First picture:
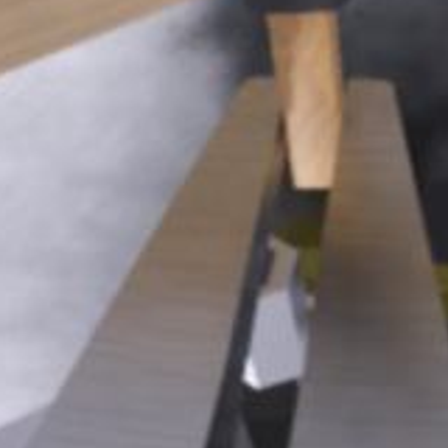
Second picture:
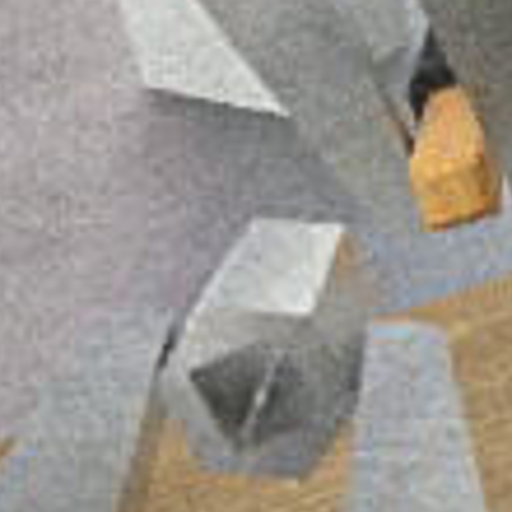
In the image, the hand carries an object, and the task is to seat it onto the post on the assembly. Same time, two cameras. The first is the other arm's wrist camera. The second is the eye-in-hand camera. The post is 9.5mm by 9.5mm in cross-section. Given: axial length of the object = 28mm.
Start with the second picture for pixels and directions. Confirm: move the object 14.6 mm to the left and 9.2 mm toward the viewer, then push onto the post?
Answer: Not yet. That move goes the wrong way. Roll the object 8.3 degrees clockwise, as seen from its rear end. Move the object 14.6 mm to the right and 9.2 mm toward the viewer. Then push it straight on.
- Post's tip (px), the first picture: x=324, y=175
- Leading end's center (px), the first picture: x=247, y=265
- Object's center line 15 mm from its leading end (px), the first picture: x=259, y=313
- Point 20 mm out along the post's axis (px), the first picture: x=335, y=250
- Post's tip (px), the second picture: x=454, y=194
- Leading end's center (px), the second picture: x=297, y=294
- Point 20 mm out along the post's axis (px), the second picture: x=445, y=248
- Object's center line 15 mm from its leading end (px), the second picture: x=276, y=345
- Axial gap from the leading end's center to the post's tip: 23.1 mm
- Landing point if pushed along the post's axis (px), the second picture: x=323, y=228
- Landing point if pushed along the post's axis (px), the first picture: x=226, y=180
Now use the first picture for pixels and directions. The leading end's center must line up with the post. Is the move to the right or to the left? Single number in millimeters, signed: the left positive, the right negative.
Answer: -17.0
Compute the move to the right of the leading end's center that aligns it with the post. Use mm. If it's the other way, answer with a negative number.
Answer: 17.0
